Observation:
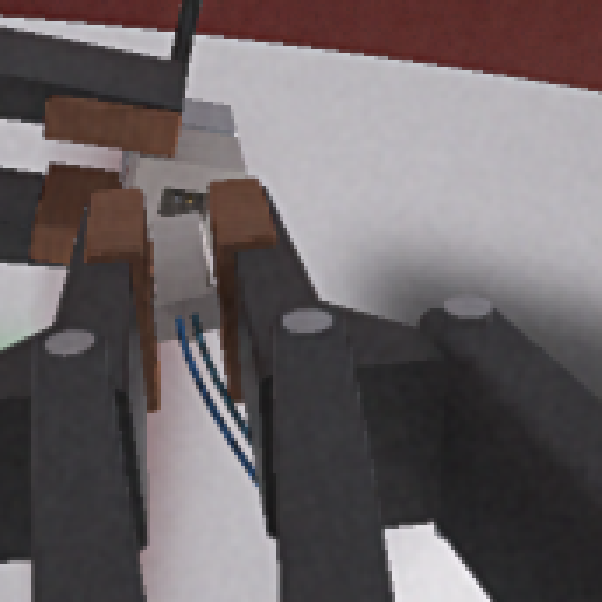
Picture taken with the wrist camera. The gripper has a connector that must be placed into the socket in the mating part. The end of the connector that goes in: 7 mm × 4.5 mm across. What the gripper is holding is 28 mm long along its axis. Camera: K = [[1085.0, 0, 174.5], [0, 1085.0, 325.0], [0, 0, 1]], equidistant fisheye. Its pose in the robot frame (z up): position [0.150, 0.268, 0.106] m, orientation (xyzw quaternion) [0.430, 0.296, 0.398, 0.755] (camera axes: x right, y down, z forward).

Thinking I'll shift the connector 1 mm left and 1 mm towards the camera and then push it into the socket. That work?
Not yet. That move goes the wrong way. Swing the connector's tail end 8 deg away from the camera, pivoting on its leading end. Roll it 25 deg clockwise, as seen from its tail end. Move the connector 1 mm right and 1 mm towards the camera. Then slide it straight in.
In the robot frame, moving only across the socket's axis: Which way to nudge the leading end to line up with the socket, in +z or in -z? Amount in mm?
-z, 1 mm
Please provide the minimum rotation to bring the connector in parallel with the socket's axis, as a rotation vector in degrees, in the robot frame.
[4, 7, -3]
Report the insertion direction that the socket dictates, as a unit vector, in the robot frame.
[0.81, -0.57, -0.14]
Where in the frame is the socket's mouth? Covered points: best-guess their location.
(184, 204)
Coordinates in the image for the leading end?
(179, 229)
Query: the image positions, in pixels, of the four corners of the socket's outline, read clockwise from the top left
(163, 186), (212, 193), (205, 222), (157, 215)
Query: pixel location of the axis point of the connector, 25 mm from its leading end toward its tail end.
(186, 305)
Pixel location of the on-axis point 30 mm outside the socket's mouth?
(200, 321)
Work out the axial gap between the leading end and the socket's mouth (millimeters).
6 mm
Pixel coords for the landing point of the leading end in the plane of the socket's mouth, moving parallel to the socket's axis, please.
(176, 210)
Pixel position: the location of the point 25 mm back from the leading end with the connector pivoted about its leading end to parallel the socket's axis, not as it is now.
(191, 330)
